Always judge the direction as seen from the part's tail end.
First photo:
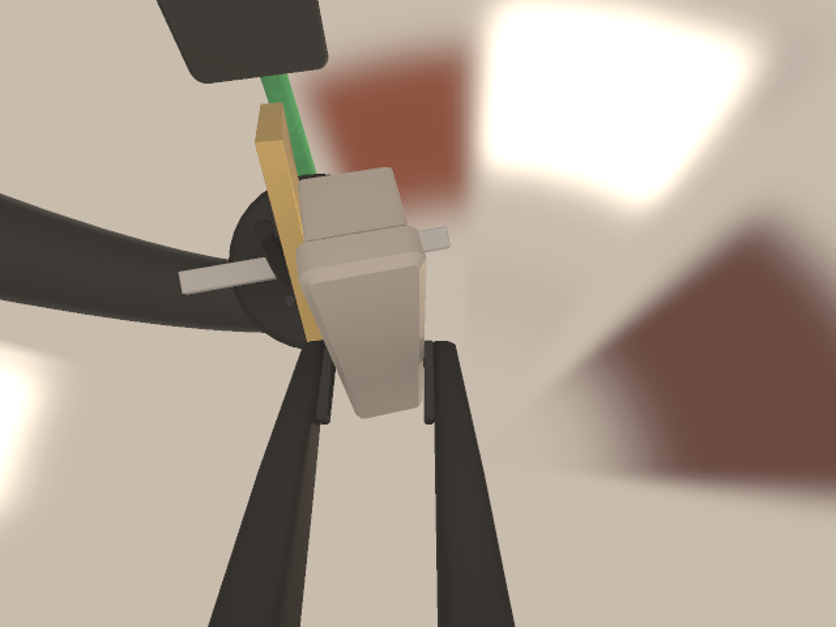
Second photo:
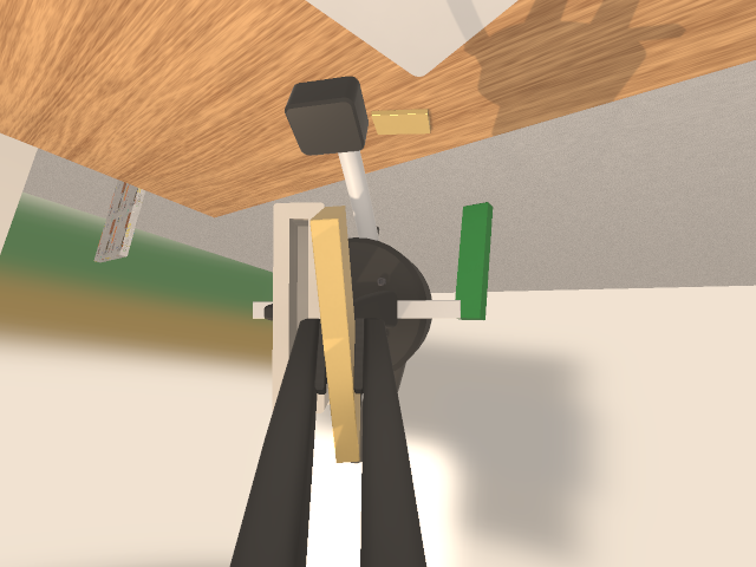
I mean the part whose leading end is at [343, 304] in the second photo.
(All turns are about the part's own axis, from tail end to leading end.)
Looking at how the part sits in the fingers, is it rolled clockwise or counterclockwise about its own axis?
Counterclockwise
